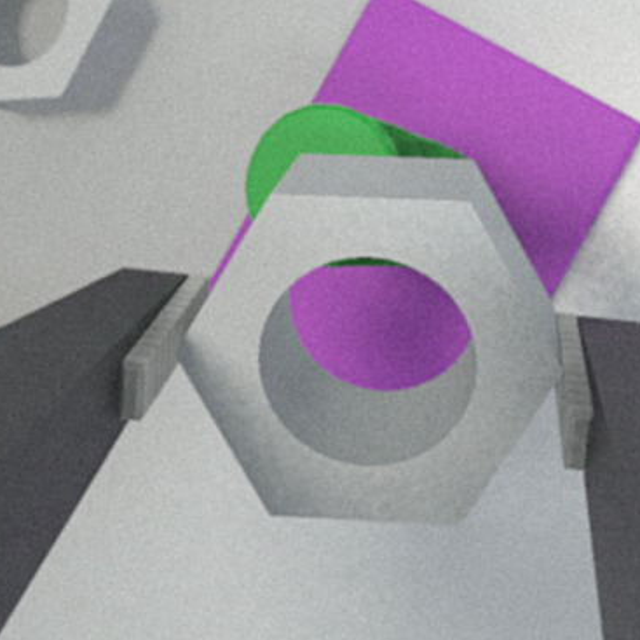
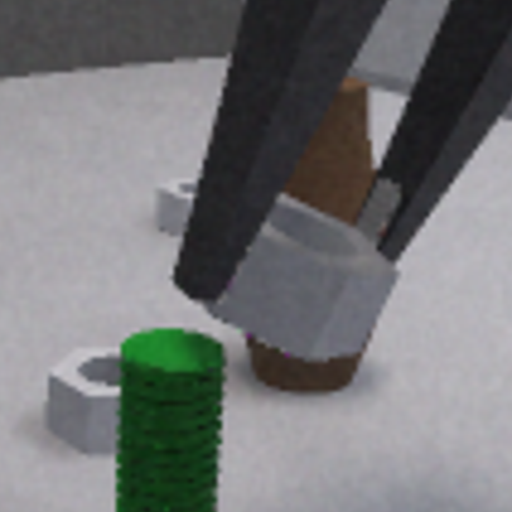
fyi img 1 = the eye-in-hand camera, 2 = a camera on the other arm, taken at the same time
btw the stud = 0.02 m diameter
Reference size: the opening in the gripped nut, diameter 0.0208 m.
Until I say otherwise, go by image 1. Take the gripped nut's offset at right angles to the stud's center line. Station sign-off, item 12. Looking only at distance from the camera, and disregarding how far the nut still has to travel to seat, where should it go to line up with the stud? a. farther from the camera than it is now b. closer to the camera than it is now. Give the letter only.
a
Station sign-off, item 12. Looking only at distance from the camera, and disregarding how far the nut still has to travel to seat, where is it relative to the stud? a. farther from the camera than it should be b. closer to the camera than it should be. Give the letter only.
b
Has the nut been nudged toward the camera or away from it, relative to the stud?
Toward it
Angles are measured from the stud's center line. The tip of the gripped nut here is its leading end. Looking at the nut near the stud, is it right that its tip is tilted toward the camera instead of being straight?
No
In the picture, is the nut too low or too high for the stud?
It's too low in the picture.
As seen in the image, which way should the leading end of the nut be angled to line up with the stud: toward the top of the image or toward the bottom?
bottom
